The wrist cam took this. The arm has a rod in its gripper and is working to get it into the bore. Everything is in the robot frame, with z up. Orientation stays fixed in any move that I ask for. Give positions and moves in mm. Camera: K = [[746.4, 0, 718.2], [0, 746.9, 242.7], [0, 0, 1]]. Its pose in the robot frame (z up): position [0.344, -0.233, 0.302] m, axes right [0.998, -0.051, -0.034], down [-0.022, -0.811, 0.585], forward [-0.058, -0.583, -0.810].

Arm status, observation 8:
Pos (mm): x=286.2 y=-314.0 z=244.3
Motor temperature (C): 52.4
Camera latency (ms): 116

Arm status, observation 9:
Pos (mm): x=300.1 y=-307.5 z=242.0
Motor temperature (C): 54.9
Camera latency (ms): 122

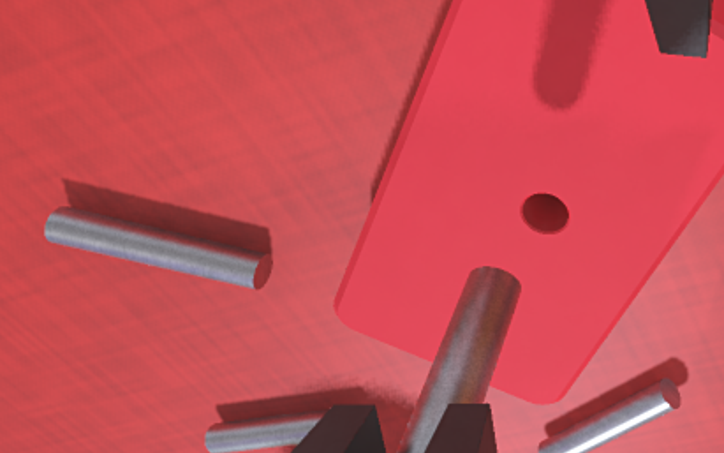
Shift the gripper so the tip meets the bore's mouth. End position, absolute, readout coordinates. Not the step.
x=302.1 y=-310.3 z=218.4
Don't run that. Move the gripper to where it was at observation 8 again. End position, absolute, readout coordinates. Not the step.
x=286.2 y=-314.0 z=244.3
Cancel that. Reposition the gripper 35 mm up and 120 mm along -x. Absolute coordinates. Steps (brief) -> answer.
Now at x=300.1 y=-307.5 z=242.0
Move by x=-120.0 y=0.0 z=35.0
x: 300.1 - 120.0 = 180.1
y: -307.5 + 0.0 = -307.5
z: 242.0 + 35.0 = 277.0
Answer: x=180.1 y=-307.5 z=277.0
